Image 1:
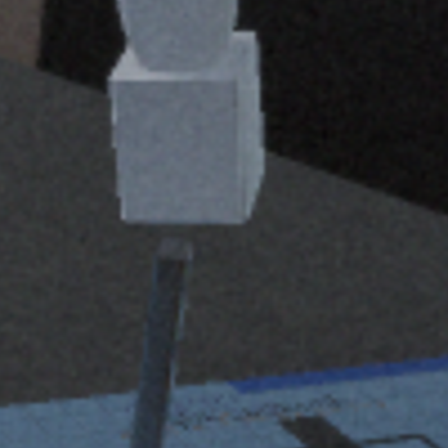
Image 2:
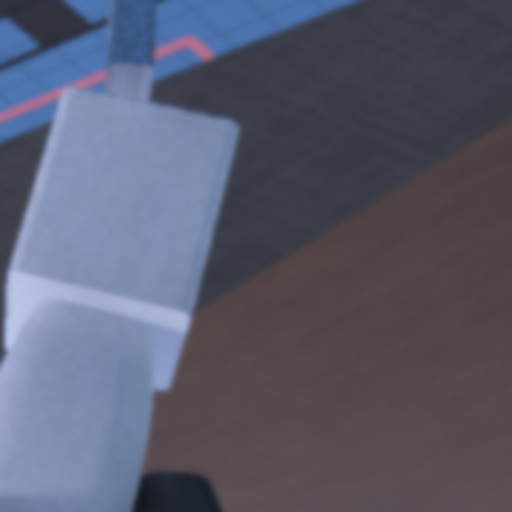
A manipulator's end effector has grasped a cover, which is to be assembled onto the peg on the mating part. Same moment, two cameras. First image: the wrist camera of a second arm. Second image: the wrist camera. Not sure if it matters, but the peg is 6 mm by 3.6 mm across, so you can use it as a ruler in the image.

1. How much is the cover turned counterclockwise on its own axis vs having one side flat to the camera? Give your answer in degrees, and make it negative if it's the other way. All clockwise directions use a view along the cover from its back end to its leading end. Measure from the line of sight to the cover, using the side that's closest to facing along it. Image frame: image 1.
-11
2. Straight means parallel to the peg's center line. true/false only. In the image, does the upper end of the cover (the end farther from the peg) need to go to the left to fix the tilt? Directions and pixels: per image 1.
false
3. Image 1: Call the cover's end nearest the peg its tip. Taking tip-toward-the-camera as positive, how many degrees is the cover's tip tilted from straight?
-3 degrees
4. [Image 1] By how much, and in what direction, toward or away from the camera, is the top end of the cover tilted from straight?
3° toward the camera
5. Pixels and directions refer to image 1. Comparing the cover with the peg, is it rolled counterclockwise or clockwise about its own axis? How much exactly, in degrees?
1 deg clockwise
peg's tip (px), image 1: (174, 248)
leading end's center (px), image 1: (194, 195)
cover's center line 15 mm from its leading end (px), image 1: (184, 66)
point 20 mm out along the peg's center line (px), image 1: (197, 77)
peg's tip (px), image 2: (128, 86)
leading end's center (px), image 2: (142, 152)
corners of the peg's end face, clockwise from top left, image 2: (109, 63), (154, 65), (147, 109), (103, 106)
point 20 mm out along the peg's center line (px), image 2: (116, 301)
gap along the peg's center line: 6.5 mm
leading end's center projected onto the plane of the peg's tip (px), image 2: (145, 85)
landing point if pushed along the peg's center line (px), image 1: (187, 250)
